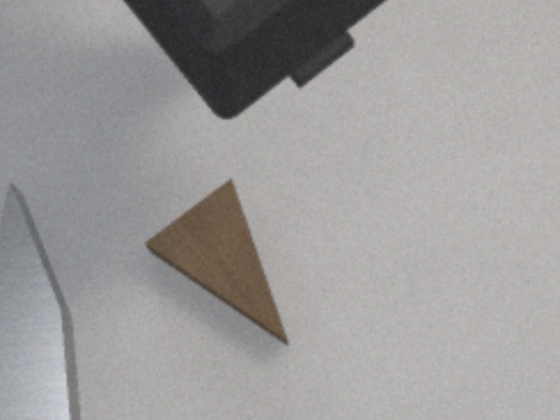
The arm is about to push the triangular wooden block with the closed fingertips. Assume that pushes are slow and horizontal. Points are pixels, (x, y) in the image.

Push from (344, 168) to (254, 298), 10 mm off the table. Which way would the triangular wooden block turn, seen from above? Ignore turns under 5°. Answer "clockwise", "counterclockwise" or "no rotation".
clockwise

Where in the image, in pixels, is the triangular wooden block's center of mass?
(222, 258)
